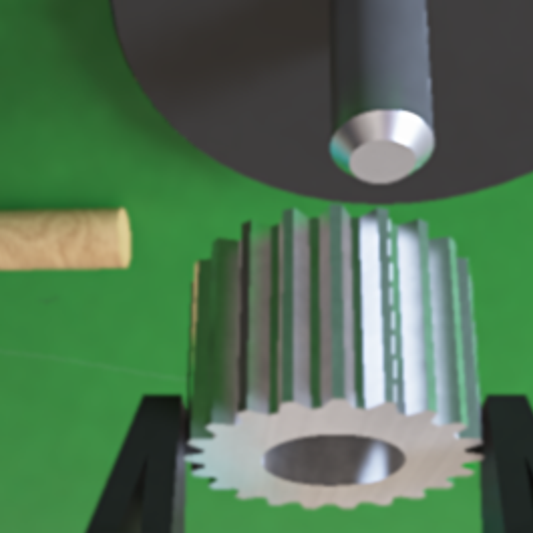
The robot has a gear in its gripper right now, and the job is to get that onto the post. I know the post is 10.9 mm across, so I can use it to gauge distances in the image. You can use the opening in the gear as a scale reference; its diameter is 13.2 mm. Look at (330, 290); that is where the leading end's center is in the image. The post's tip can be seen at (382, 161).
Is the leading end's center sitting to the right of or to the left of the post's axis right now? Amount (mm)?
5.6 mm left
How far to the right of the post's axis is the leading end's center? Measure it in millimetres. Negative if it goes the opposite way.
-5.6
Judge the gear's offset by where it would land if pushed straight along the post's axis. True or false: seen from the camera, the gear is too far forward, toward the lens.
True
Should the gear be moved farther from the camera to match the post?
Yes
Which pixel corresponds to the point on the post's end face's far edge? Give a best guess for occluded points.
(382, 183)
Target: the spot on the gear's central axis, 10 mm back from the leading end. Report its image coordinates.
(332, 382)
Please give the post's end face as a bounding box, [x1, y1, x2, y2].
[349, 139, 415, 183]
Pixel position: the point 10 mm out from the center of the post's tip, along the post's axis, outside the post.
(385, 242)
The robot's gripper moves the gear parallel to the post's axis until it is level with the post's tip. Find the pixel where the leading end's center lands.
(328, 153)
